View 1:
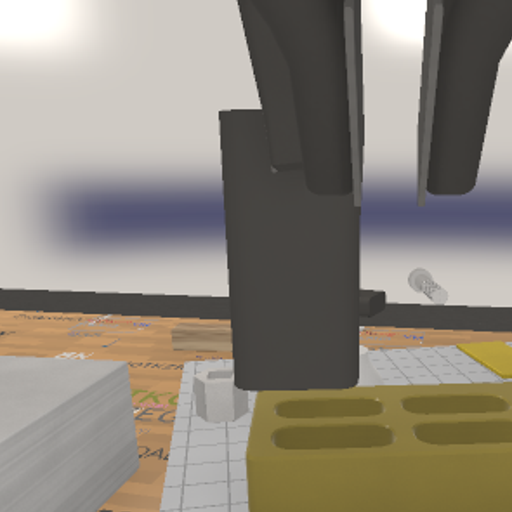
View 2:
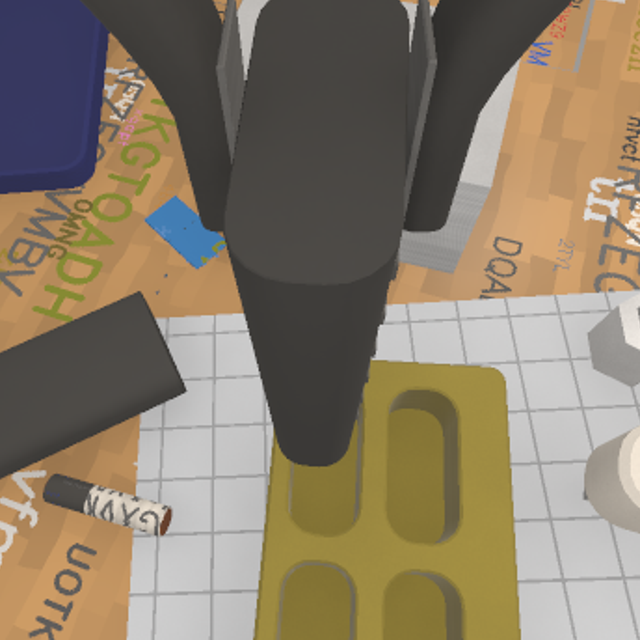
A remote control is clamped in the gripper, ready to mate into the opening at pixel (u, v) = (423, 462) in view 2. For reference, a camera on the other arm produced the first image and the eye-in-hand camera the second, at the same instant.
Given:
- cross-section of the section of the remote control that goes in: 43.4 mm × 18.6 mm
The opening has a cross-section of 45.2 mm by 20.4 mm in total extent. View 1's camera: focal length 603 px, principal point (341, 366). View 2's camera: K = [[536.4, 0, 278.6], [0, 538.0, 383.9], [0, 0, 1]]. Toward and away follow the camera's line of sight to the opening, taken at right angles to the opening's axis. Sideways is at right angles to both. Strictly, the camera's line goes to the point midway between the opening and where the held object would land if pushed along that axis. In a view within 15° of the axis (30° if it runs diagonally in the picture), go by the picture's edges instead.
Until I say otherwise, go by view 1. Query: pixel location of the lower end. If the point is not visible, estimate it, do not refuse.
(297, 381)
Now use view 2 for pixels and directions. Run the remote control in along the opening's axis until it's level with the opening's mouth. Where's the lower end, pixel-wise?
(317, 411)
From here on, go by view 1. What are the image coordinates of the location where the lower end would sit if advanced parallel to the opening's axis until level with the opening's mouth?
(298, 440)
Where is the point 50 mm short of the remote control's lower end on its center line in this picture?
(293, 237)
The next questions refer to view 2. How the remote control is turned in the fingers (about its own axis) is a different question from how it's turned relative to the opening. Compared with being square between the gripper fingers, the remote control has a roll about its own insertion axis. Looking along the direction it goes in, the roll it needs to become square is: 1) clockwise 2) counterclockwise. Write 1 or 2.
2
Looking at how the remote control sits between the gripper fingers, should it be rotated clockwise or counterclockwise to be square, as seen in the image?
Counterclockwise
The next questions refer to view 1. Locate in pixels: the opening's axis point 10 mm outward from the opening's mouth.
(329, 384)
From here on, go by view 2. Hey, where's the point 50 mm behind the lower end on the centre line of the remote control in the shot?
(319, 287)
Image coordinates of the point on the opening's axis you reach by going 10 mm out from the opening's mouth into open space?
(430, 454)
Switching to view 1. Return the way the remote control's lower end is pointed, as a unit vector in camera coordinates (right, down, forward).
[0.00, 0.95, 0.31]
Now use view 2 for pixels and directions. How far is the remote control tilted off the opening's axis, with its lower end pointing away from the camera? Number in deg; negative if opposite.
0
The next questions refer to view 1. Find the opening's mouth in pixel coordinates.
(330, 406)
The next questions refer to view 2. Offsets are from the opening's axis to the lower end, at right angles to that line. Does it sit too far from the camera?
Yes.
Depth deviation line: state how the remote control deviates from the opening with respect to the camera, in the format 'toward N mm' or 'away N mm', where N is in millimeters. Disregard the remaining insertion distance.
away 3.1 mm
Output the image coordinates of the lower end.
(317, 385)
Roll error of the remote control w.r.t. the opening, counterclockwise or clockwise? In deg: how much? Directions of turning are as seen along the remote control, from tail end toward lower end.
clockwise, 1°
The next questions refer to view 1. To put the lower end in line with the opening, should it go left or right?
right
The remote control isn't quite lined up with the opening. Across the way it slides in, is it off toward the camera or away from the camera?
toward
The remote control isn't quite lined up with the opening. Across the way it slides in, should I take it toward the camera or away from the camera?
away
